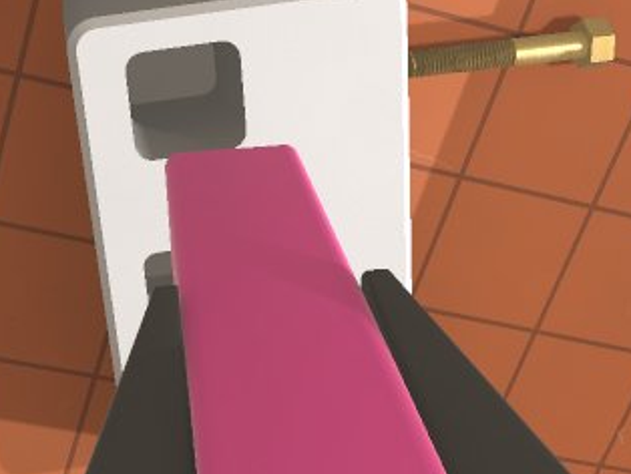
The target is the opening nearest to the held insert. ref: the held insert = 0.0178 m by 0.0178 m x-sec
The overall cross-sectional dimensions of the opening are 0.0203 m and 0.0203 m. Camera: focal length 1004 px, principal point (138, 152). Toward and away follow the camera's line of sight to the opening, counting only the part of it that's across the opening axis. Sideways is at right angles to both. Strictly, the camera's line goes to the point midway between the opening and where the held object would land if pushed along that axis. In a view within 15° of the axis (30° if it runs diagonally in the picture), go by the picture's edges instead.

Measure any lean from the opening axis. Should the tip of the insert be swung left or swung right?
It should be swung left.

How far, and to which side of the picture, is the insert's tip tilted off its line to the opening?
4° to the right

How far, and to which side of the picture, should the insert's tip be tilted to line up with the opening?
4° to the left

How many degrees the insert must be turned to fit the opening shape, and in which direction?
2° counterclockwise

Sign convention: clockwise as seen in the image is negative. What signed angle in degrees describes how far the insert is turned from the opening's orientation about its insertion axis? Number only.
-2

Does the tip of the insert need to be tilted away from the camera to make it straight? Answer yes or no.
no
